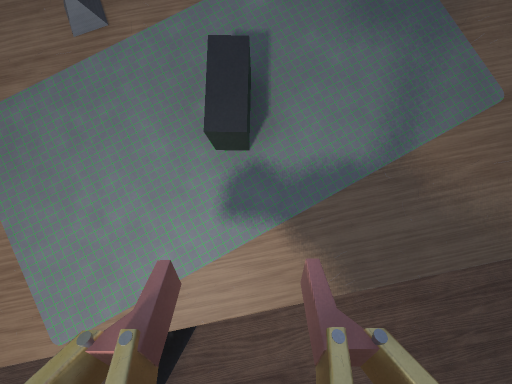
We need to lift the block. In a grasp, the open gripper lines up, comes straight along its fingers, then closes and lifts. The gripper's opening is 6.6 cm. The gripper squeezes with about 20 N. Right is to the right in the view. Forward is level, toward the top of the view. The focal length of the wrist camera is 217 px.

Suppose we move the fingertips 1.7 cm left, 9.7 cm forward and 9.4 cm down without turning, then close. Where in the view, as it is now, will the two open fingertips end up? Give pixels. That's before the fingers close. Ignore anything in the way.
(198, 147) and (264, 146)

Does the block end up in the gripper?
Yes.

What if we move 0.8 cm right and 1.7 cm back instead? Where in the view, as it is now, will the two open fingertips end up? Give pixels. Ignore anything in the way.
(191, 307) and (320, 305)

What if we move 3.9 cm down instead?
(197, 257) and (291, 256)

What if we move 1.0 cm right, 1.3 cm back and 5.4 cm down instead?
(215, 270) and (301, 269)

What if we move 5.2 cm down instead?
(202, 254) and (288, 253)

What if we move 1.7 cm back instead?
(175, 307) and (303, 306)

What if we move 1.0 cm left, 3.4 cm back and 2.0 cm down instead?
(170, 322) and (280, 321)

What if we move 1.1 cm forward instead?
(177, 251) and (302, 250)

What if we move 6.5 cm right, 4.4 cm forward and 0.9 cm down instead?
(296, 190) and (411, 189)
